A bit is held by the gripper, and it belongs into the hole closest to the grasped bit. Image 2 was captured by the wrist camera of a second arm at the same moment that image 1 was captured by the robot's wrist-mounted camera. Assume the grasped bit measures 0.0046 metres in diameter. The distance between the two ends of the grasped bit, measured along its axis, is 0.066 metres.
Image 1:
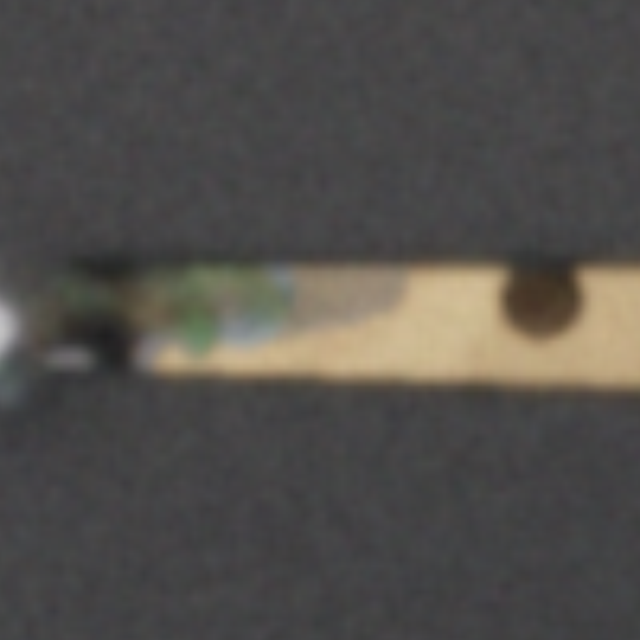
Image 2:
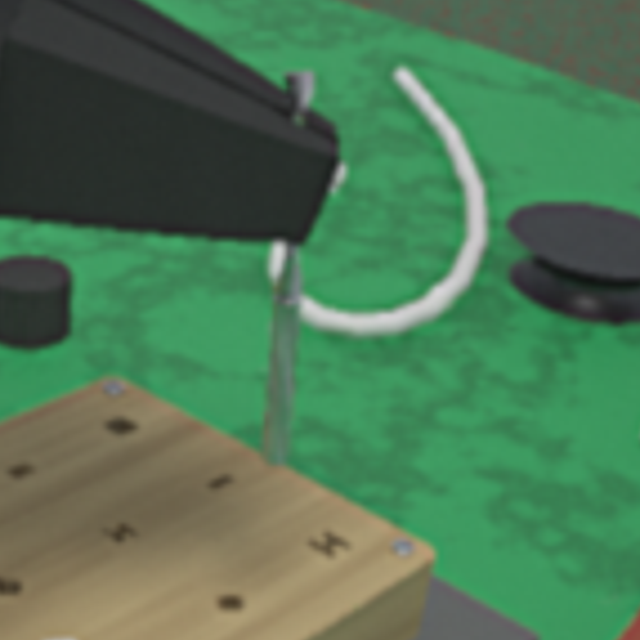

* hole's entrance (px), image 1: (540, 300)
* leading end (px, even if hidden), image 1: (367, 276)
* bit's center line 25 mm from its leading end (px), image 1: (260, 291)
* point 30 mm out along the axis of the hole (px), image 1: (453, 292)
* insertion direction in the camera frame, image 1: [0.40, 0.03, 0.92]
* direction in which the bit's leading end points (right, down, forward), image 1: [0.37, -0.02, 0.93]
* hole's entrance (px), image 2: (230, 601)
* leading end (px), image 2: (274, 461)
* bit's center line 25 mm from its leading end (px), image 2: (285, 322)
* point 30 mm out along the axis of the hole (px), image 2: (248, 455)
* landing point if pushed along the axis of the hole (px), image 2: (255, 606)
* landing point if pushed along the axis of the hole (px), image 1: (468, 286)
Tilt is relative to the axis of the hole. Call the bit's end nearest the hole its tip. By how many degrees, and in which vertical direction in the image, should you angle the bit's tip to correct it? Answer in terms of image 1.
2.7° down
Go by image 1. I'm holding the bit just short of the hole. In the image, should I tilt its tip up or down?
Down
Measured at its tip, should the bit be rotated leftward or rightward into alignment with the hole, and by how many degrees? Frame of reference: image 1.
Rightward, 1.7°
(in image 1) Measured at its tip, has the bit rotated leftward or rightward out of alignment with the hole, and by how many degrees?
Leftward, 1.7°
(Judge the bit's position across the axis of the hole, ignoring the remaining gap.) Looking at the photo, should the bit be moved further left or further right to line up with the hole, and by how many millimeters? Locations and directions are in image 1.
Further right, 4.4 mm
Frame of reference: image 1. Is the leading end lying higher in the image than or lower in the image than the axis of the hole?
higher
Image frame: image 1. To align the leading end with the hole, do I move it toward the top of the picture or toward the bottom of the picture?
down
